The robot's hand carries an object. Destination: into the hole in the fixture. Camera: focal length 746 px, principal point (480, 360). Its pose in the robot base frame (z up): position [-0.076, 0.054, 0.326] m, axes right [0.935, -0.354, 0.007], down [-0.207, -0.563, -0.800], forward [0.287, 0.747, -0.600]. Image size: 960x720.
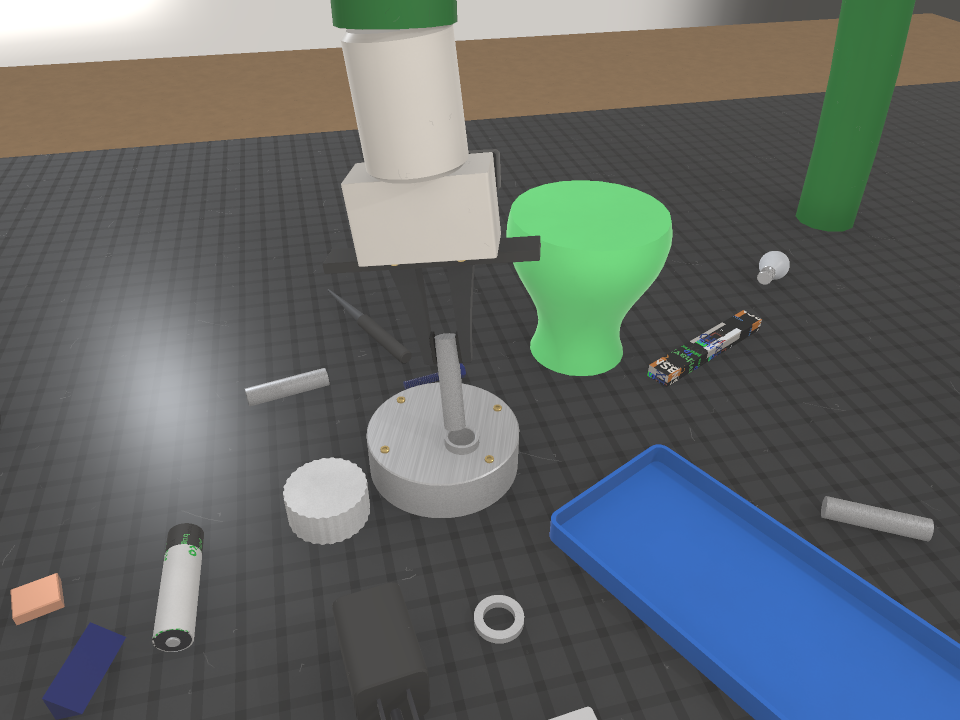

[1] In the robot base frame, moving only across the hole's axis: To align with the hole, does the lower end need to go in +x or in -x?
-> +x
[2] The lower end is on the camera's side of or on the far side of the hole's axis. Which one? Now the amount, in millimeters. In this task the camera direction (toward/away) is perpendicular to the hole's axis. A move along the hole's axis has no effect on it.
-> 4.2 mm to the far side
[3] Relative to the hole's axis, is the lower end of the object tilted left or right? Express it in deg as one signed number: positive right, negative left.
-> 5
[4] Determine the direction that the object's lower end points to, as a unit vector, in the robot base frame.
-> [-0.03, -0.33, -0.94]
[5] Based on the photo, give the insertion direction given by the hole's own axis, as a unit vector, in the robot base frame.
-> [0.00, 0.00, -1.00]
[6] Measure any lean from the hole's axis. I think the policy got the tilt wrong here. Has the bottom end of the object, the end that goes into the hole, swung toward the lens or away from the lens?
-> toward
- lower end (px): (455, 426)
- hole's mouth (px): (461, 435)
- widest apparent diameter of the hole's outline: 26 px
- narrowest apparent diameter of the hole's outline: 18 px
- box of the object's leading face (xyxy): [444, 422, 465, 430]
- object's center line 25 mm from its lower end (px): (450, 386)
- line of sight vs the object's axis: 67 degrees
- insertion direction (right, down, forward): [-0.01, 0.80, 0.60]
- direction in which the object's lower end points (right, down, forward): [0.08, 0.95, 0.31]
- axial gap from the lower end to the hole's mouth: 3.5 mm
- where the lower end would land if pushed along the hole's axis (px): (455, 431)
